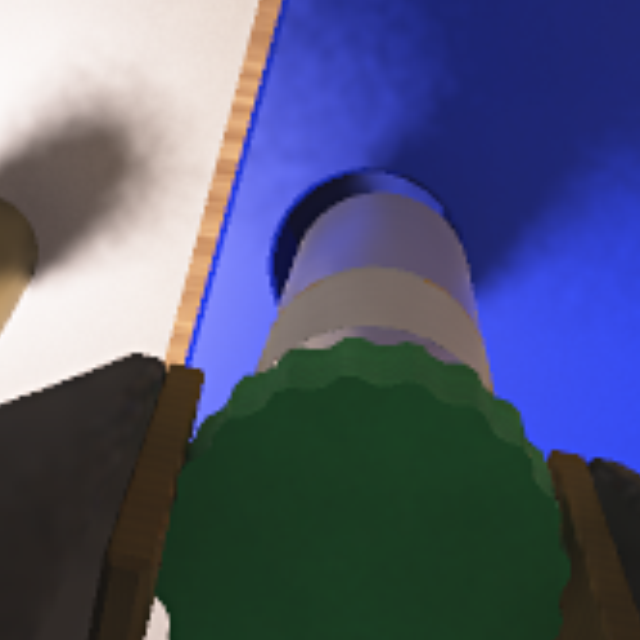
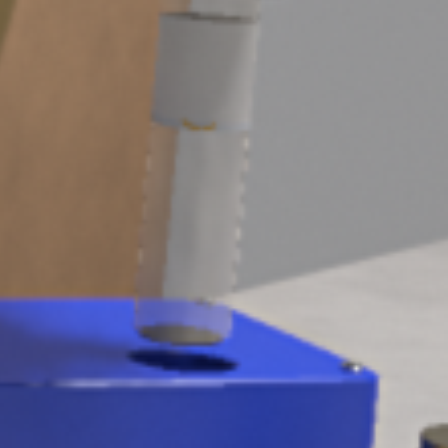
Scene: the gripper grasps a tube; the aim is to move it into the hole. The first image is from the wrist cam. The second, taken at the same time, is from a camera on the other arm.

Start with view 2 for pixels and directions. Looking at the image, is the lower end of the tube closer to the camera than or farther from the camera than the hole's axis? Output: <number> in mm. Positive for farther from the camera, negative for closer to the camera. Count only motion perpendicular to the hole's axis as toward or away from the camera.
1

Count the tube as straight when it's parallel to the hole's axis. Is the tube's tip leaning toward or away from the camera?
It's leaning away from the camera.

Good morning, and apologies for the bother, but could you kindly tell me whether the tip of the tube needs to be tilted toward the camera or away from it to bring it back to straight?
Toward
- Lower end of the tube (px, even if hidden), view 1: x=380, y=279
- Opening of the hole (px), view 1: x=367, y=268
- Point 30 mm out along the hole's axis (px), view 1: x=373, y=350
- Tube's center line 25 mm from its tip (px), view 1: x=376, y=338
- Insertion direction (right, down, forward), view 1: [-0.01, -0.37, 0.93]
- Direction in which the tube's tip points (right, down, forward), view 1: [0.03, -0.33, 0.94]
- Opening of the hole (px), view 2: x=183, y=360
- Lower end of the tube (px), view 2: x=181, y=335
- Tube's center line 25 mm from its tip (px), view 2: x=193, y=199
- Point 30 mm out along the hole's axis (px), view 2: x=198, y=195
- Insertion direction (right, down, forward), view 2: [-0.09, 1.00, -0.02]
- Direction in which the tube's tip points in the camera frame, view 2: [-0.09, 1.00, 0.04]
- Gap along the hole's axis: 4 mm
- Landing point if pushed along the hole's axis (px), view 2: x=179, y=358
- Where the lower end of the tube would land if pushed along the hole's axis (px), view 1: x=379, y=269
